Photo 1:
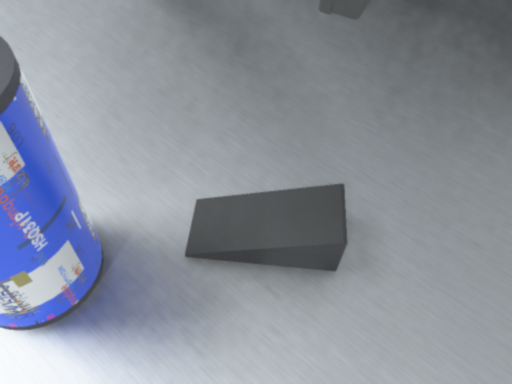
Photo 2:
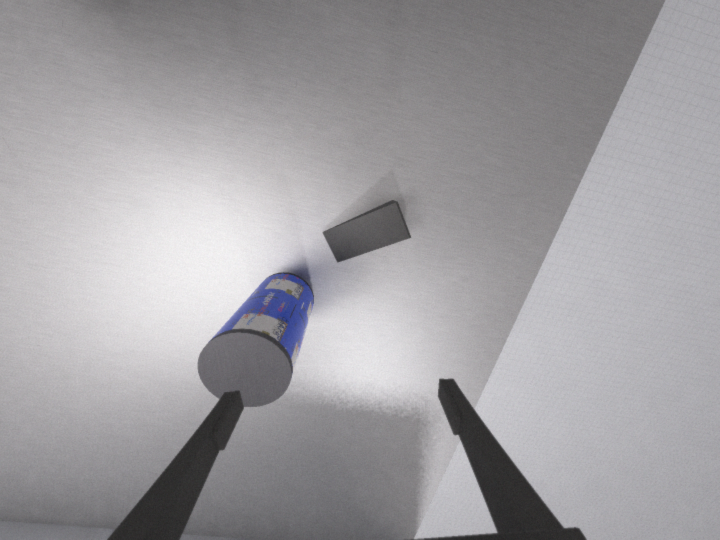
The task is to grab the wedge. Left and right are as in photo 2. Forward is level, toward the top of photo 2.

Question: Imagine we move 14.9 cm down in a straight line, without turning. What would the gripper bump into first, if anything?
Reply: The can
